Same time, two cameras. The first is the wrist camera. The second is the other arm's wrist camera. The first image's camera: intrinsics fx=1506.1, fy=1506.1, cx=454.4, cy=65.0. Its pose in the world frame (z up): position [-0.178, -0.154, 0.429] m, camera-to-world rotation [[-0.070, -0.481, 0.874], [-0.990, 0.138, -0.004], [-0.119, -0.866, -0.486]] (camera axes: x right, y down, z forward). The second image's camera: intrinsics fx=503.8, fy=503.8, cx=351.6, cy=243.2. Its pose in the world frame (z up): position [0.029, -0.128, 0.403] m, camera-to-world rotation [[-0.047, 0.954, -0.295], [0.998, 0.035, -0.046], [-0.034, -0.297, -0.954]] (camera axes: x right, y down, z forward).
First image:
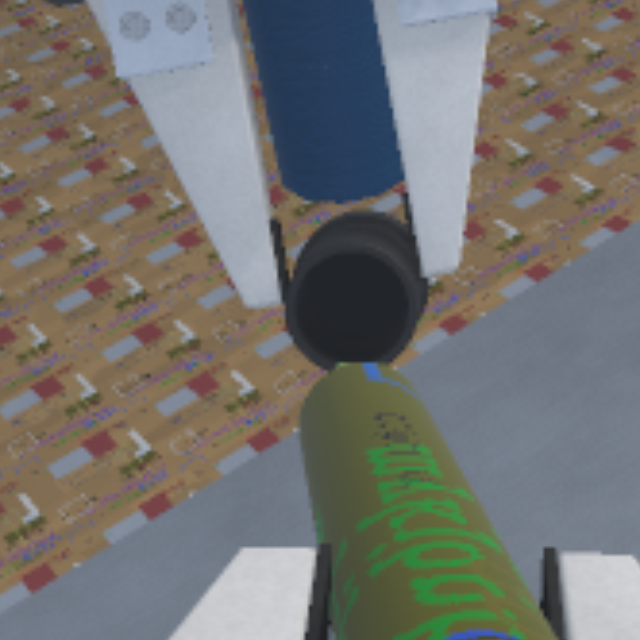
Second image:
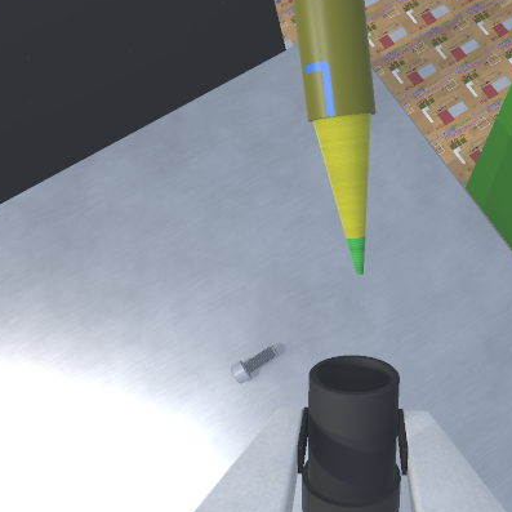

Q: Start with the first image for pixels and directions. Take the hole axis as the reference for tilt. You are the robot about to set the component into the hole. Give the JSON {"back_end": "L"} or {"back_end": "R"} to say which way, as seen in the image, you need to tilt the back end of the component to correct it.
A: {"back_end": "L"}
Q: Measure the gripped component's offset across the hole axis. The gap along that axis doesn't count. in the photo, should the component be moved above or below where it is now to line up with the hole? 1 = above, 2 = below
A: 1
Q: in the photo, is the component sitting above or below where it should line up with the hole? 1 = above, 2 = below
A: 2
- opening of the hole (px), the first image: (351, 308)
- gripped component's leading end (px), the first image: (341, 367)
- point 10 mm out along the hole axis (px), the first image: (347, 319)
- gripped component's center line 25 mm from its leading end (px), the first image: (354, 403)
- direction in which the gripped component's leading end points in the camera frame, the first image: [-0.14, 0.01, 0.99]
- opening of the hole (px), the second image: (354, 373)
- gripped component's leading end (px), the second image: (360, 274)
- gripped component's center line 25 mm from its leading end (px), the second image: (348, 172)
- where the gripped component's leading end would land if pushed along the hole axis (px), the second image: (357, 365)
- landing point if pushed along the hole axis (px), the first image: (351, 337)
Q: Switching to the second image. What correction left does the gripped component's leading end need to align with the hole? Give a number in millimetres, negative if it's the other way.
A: 0.8
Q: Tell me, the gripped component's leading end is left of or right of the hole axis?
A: right
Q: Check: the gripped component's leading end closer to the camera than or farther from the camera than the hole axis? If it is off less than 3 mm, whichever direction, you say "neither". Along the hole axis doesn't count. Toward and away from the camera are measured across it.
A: farther
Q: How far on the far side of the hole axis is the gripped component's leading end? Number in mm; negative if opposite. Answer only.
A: 4.7
